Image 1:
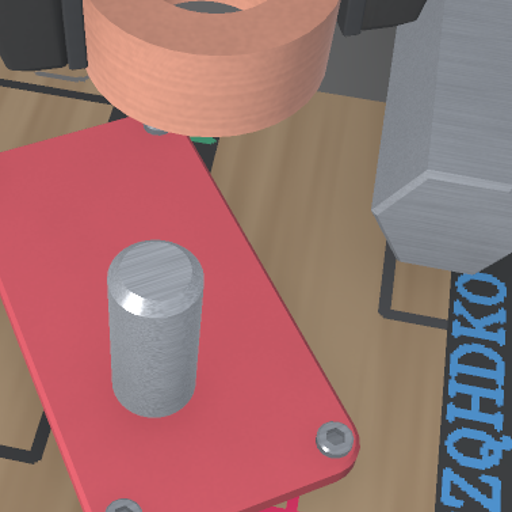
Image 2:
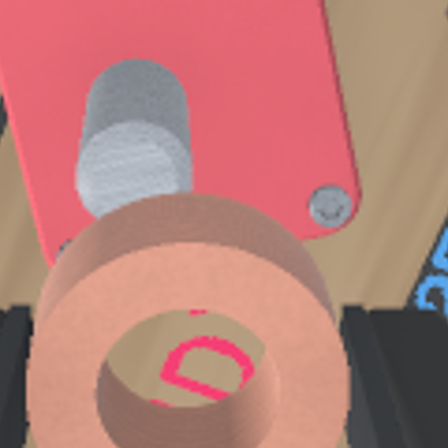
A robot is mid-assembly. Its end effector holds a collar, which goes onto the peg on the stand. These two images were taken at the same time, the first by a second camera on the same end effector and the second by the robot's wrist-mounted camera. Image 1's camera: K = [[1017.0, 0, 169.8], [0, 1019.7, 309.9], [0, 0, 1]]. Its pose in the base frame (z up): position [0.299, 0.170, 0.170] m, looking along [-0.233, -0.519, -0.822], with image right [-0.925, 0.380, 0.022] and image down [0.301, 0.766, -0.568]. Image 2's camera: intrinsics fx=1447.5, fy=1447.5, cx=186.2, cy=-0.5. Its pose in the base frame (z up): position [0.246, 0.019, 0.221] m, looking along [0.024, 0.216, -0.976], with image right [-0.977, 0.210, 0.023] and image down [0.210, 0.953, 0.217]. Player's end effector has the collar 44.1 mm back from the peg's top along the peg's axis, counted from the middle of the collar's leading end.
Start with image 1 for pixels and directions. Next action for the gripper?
Shift the collar 5 mm to the left and 1 mm nearer to the camera. Then push it straight on.
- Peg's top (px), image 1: [155, 270]
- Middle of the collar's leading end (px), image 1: [204, 47]
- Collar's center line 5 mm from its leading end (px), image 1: [207, 15]
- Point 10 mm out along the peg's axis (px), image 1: [156, 230]
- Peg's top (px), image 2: [134, 182]
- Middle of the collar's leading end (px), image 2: [184, 331]
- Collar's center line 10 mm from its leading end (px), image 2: [187, 380]
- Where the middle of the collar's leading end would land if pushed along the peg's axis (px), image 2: [177, 182]
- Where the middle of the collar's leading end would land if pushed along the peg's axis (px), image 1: [190, 265]
